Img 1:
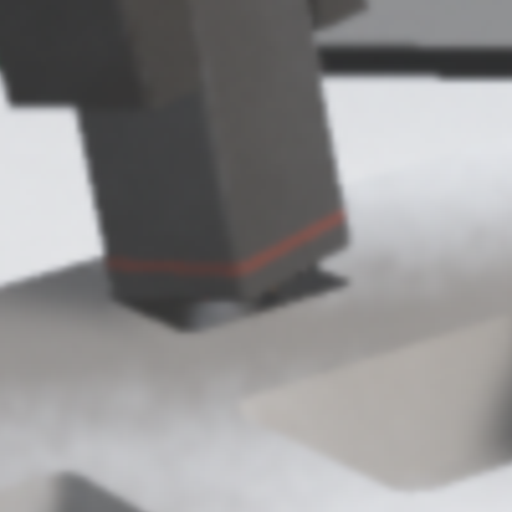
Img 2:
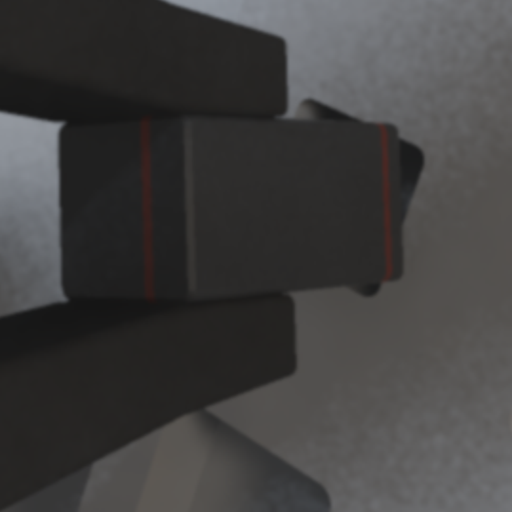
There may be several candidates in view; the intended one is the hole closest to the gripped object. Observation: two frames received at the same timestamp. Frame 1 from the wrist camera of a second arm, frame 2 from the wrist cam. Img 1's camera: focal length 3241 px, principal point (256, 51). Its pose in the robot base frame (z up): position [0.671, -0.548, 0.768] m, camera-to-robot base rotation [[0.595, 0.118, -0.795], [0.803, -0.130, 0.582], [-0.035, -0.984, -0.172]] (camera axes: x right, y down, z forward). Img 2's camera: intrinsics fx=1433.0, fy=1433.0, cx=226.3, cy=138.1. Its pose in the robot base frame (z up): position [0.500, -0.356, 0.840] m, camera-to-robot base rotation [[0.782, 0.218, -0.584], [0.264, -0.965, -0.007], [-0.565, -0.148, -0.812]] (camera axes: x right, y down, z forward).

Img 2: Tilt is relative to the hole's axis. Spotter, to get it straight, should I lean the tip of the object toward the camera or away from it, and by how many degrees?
Away from the camera, 2°
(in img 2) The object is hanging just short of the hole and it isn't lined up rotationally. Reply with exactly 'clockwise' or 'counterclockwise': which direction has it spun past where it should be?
counterclockwise
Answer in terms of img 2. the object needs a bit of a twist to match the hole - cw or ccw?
cw
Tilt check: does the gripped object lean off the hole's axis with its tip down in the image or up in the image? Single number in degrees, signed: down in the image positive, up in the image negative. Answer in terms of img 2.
-1
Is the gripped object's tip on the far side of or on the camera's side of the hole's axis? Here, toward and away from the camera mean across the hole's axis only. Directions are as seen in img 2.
camera's side
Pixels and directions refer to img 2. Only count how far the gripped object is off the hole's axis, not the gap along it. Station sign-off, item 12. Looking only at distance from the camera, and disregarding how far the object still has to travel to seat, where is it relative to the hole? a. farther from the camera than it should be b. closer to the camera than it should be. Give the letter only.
b
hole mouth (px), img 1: (228, 289)
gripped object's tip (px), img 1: (232, 271)
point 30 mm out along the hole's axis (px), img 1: (184, 6)
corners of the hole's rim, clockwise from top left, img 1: (100, 295), (266, 246), (359, 283), (186, 336)
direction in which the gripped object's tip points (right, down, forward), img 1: [0.18, 0.96, 0.22]
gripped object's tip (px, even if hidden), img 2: (338, 203)
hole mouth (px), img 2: (337, 196)
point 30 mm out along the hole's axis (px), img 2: (185, 195)
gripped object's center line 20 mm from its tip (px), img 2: (235, 206)
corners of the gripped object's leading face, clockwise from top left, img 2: (279, 135), (397, 127), (402, 276), (283, 275)
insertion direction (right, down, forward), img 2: [0.61, 0.03, 0.79]
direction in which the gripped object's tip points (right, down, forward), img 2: [0.63, 0.02, 0.77]
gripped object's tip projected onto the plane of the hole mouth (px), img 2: (349, 203)
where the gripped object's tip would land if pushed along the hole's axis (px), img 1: (235, 293)
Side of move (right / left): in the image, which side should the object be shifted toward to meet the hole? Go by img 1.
Left
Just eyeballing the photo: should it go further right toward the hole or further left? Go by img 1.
It should go further left.
